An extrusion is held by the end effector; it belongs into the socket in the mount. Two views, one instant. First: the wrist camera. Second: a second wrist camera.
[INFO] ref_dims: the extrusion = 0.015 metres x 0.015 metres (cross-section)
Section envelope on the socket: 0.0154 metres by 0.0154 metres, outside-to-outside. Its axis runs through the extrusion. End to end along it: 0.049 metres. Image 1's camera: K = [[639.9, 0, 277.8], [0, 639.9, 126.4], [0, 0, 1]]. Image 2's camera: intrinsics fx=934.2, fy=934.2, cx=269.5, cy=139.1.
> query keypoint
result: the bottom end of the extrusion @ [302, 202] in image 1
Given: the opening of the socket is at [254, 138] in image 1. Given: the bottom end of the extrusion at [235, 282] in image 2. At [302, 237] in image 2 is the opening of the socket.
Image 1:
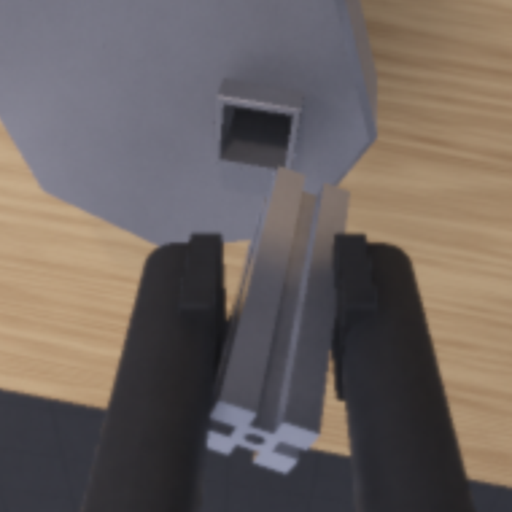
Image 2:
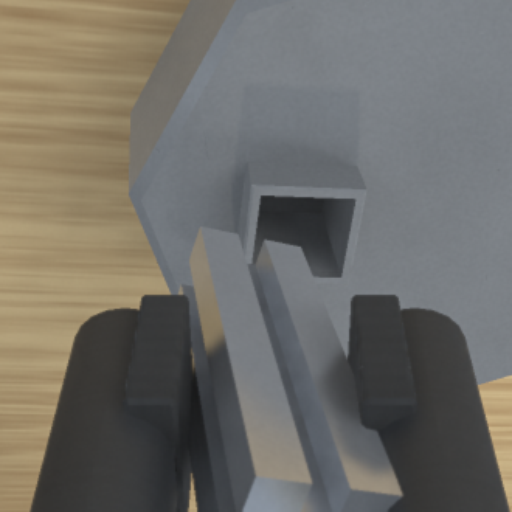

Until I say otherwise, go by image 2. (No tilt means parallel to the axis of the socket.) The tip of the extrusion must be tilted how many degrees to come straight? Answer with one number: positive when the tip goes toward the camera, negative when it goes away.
+4°
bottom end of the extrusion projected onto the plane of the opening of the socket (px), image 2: [226, 221]
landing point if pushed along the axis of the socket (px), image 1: [308, 156]

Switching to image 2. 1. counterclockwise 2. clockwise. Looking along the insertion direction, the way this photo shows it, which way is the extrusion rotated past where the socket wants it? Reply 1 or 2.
2
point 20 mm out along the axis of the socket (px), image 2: [323, 316]
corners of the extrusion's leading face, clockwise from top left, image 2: [200, 226], [300, 247], [268, 334], [170, 316]
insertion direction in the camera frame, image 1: [0.12, -0.55, 0.82]
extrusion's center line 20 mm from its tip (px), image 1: [286, 281]

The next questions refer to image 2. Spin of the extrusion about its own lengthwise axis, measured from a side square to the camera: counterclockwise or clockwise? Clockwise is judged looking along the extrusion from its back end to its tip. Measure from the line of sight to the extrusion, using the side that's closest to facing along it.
clockwise

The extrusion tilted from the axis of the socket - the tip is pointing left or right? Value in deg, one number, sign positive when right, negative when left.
-4

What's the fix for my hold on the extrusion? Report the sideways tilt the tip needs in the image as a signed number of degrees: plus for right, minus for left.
4°
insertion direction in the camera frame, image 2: [-0.12, -0.47, 0.88]

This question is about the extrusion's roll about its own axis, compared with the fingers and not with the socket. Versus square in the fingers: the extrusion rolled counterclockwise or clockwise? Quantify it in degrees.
18° clockwise
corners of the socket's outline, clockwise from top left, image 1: [223, 103], [293, 115], [284, 170], [218, 159]
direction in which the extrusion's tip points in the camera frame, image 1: [0.17, -0.62, 0.77]
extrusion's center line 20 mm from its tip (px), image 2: [258, 366]
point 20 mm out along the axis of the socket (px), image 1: [239, 195]
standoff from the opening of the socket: 15.9 mm

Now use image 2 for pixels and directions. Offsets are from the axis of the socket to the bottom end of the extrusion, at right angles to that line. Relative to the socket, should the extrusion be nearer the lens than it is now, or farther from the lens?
Farther

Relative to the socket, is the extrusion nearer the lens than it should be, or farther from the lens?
Nearer

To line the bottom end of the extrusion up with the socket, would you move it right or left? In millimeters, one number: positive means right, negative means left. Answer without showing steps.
11.3
